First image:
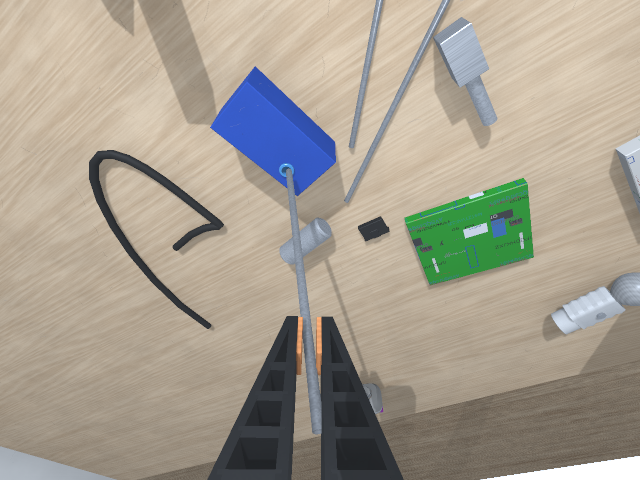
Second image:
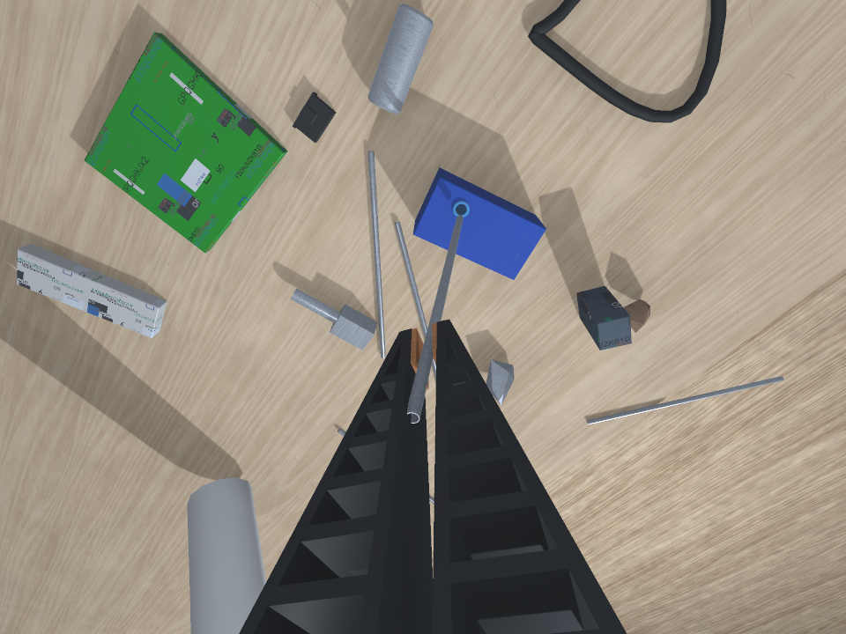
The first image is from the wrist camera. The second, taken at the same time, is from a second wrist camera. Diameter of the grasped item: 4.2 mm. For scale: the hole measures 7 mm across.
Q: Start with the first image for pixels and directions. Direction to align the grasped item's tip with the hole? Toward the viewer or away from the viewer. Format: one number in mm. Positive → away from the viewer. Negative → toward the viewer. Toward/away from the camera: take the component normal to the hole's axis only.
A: +3.6
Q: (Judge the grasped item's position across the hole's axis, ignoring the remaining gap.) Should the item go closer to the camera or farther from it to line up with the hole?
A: Farther
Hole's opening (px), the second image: x=461, y=209
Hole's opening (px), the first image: x=286, y=171
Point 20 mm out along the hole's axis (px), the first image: x=283, y=186
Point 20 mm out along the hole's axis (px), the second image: x=463, y=219
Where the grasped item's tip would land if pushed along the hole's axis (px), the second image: x=459, y=215
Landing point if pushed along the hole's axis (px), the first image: x=289, y=167
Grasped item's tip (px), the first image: x=288, y=171
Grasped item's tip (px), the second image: x=459, y=218
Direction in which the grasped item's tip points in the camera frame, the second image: [0.15, -0.53, 0.83]
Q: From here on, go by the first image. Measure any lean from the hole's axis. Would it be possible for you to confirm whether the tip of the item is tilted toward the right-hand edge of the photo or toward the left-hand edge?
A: It is tilted toward the left-hand edge.
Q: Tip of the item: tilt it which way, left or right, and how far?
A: 8° to the right
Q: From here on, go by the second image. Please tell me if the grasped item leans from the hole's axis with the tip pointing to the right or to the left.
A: Right
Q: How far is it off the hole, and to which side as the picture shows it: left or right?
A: 1.9 mm to the left
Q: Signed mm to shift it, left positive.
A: -1.9 mm
